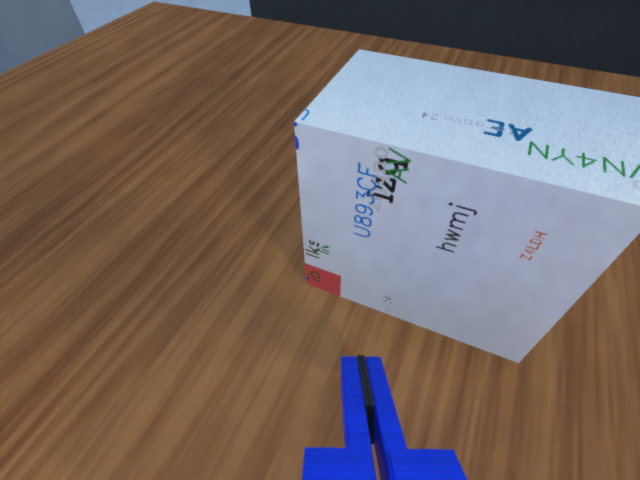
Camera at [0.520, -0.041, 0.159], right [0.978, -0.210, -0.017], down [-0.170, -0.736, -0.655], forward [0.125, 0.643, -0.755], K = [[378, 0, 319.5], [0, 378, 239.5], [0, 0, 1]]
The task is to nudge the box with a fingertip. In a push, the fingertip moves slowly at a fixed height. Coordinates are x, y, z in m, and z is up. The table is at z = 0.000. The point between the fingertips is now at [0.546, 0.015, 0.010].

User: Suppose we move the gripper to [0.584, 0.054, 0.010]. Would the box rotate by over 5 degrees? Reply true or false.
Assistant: false

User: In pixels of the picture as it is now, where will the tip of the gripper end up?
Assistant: [413, 275]

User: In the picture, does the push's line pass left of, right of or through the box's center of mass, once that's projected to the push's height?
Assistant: Through it

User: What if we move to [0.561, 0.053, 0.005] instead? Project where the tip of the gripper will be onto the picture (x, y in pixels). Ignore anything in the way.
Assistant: [367, 292]

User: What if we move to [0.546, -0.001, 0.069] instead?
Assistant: [392, 339]

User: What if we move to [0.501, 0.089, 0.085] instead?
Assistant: [197, 117]

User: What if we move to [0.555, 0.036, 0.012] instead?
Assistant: [366, 317]
